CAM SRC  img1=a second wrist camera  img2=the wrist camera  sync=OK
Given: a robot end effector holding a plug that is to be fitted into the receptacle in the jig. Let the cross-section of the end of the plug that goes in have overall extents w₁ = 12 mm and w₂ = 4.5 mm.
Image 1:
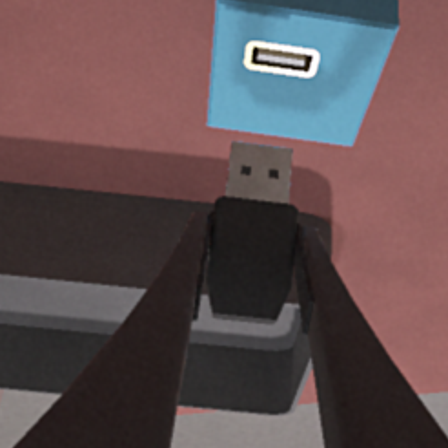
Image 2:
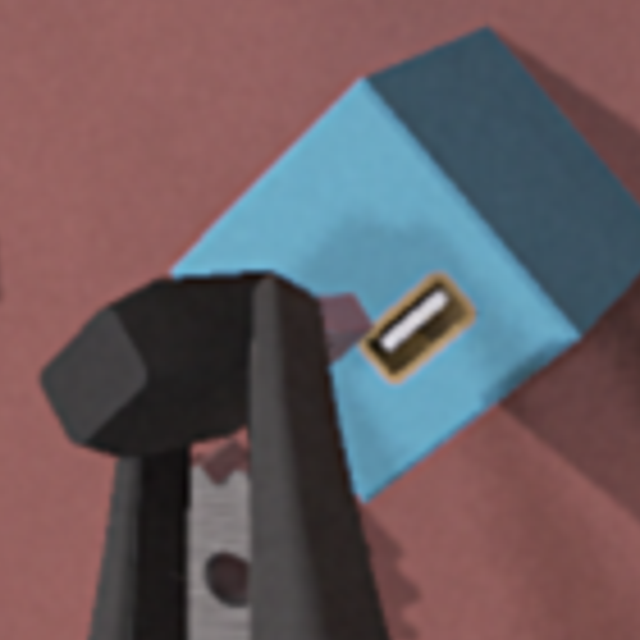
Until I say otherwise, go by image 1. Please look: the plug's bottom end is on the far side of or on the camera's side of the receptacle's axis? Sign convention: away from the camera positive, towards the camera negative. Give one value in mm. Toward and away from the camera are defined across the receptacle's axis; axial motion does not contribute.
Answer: 4.3
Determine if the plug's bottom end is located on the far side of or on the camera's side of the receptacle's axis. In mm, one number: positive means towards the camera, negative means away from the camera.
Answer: -4.3
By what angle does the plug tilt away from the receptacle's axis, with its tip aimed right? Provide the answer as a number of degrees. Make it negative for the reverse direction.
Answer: 0
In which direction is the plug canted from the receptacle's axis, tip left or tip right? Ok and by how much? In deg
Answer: 0°
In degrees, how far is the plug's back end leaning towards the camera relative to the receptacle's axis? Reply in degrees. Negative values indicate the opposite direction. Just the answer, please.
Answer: -17
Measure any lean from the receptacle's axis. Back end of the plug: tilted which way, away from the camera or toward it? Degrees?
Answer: Away from the camera, 17°
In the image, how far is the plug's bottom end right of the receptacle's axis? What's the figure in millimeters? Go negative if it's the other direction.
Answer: -2.4
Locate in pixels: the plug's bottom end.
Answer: [261, 148]
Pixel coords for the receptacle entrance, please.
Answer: [281, 59]
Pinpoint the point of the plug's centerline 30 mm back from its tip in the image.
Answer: [246, 301]
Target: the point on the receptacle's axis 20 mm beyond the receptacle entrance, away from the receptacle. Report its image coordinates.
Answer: [275, 135]
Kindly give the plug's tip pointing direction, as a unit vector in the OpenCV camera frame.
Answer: [0.10, -0.97, 0.23]
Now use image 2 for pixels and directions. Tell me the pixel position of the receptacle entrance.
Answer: [416, 328]
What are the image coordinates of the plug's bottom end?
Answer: [327, 343]
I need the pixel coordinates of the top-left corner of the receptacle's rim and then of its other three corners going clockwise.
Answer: [364, 343], [439, 277], [470, 313], [393, 378]
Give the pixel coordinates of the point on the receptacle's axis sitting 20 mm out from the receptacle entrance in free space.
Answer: [342, 388]
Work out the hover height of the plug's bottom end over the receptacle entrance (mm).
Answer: 20.0 mm
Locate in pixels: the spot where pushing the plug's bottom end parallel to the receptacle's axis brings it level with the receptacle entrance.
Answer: [403, 287]
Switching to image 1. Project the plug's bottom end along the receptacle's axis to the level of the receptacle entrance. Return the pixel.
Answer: [268, 73]
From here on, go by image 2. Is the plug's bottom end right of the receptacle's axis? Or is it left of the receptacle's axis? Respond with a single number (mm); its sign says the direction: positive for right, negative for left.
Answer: -1.7
